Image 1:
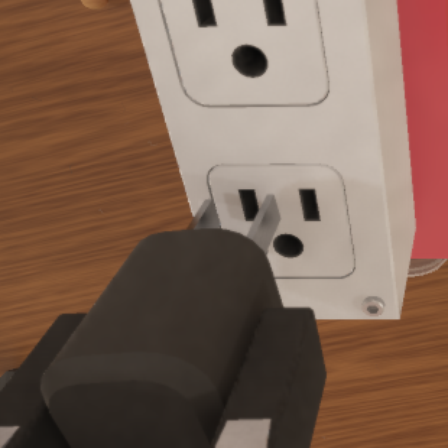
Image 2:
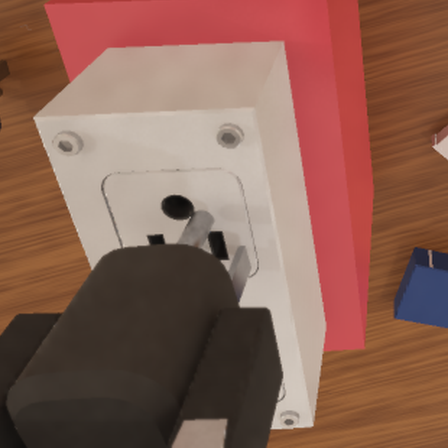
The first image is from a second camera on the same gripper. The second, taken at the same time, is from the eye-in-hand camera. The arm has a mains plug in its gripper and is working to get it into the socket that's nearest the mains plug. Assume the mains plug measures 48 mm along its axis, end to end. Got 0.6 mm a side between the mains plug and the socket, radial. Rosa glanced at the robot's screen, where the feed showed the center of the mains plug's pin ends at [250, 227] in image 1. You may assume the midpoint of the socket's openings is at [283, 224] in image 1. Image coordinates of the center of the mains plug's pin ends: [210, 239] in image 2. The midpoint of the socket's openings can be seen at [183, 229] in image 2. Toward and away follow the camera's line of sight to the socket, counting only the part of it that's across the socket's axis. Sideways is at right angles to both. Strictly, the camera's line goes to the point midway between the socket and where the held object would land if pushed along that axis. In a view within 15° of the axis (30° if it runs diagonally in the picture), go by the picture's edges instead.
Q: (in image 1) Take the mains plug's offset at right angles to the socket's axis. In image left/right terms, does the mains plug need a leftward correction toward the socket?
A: No
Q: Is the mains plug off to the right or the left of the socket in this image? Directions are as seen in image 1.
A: The left
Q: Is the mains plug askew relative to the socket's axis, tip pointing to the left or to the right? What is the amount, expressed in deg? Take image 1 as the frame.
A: Left, 2 deg
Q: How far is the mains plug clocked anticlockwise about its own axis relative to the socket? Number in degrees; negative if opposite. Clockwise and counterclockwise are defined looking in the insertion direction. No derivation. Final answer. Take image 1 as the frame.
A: +3
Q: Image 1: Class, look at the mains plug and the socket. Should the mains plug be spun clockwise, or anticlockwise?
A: clockwise
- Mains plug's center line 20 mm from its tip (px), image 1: [215, 299]
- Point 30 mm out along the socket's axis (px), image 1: [229, 337]
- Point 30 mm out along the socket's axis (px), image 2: [128, 345]
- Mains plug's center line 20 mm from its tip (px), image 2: [176, 312]
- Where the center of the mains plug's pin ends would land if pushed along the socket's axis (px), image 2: [213, 232]
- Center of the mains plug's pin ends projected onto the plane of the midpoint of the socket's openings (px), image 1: [254, 220]
